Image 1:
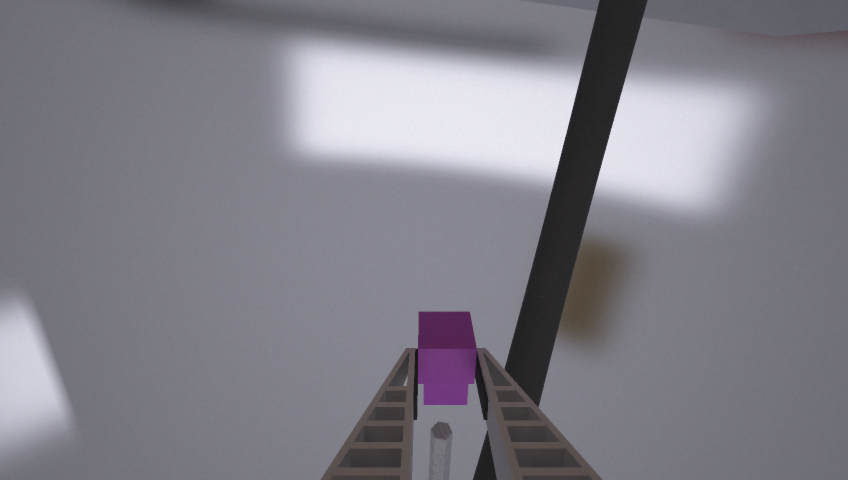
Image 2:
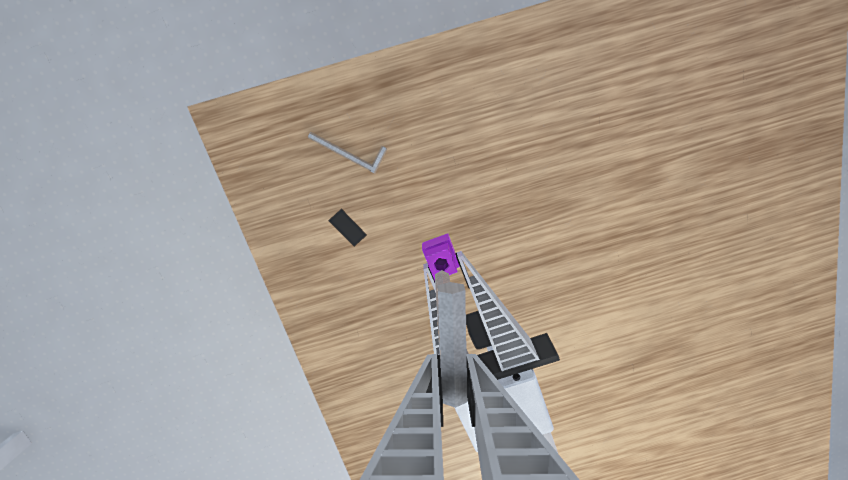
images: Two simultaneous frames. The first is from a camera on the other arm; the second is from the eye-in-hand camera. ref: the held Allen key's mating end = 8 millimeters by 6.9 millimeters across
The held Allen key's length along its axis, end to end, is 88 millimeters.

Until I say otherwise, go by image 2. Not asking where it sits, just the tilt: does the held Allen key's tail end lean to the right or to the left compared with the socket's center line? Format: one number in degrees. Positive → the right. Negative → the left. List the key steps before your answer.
Tip at (441, 277)
50 mm back along its center line: (447, 326)
If it were straight, that would be at (445, 329)
The difference has a component of 1.8 px to the right
At about 2.73 px/mm, that's 1.8 / 2.73 = 0.7 mm
Its tail end leans asin(0.7 / 50) = 1° that way, so its tip points to the left
Answer: 1

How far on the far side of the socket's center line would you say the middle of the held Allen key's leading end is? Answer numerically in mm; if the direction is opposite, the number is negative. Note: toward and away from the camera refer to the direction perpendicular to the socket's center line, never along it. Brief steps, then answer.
Image 2: tip at (441, 277), socket at (441, 264)
Image 1: tip at (441, 429), socket at (444, 387)
Let g be the gap along the axis, d the offset away from image 2's camera, and s the offset to the right in image 2
s ≈ -0.2 mm
In image 2 it looks 6.2 mm out along the axis: 0.35 g + 0.94 d = 6.2
In image 1 it looks 14.2 mm out along the axis: 0.7 g + 0.67 d + 0.25 s = 14.2
Solving: g = 21.8 mm, d = -1.5 mm
Answer: -1.5

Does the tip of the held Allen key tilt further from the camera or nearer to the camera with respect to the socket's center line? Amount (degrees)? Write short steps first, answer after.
If it were straight, the held Allen key would be seen about 23° from end-on
It's seen about 21° from end-on
Its tail end leans 23 - 21 = 2° nearer to the camera, so its tip points further from the camera
Answer: 2° further

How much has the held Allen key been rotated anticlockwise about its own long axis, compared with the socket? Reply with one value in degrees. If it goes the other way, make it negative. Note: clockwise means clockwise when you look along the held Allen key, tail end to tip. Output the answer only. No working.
-18
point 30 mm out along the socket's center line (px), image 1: (442, 448)
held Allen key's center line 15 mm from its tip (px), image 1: (440, 456)
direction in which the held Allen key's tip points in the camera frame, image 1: [0.02, -0.90, -0.44]
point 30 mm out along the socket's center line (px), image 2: (443, 287)
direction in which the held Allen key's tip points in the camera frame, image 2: [0.01, -0.26, 0.96]
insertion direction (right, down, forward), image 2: [0.02, -0.29, 0.96]
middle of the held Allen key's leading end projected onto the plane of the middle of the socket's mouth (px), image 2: (440, 262)
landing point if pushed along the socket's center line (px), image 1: (443, 383)

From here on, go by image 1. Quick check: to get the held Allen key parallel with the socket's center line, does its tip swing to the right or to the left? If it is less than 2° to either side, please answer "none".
none

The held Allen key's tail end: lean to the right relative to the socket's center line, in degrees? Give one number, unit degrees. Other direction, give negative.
-1
